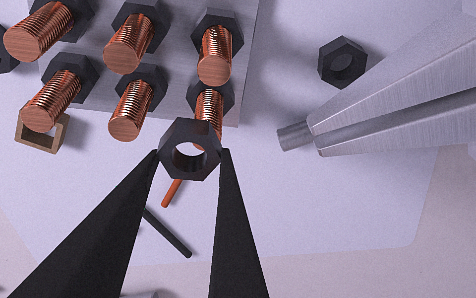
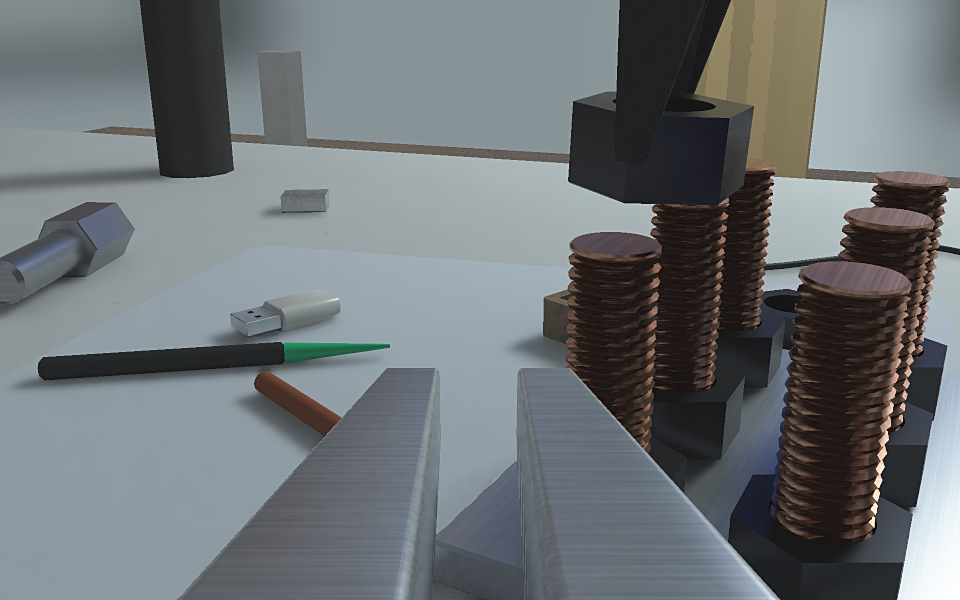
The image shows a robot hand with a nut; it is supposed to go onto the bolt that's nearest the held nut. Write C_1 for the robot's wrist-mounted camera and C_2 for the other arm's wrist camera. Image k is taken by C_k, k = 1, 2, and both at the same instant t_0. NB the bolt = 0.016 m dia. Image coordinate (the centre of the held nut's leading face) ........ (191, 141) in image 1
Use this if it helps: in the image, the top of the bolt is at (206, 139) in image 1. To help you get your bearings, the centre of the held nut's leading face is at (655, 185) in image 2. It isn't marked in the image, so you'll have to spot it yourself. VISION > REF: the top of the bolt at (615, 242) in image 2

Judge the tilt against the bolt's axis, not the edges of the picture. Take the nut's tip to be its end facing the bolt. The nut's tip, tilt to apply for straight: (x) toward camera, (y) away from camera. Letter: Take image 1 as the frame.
x
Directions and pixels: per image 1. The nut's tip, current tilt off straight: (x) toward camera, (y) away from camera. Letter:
y
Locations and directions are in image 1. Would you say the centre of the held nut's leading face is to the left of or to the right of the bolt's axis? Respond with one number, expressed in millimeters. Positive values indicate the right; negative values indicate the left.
-7.0
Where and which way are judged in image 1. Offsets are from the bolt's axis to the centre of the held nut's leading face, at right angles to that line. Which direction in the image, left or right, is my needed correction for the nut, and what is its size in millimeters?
Right, 7.0 mm
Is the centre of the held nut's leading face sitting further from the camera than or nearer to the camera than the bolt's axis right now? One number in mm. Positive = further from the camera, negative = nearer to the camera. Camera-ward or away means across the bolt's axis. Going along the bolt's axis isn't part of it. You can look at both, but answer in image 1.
-3.9
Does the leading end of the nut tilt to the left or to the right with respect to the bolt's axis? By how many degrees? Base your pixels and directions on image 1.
left, 1°
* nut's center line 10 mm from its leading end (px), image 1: (189, 153)
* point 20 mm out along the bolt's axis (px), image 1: (203, 164)
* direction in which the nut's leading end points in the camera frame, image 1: [-0.03, -0.55, 0.83]
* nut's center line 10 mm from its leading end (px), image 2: (661, 125)
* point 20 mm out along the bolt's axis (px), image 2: (620, 122)
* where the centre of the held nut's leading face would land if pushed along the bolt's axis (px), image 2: (652, 236)
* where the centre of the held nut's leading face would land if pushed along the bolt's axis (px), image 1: (193, 131)
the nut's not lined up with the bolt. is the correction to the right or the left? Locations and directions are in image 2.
to the left
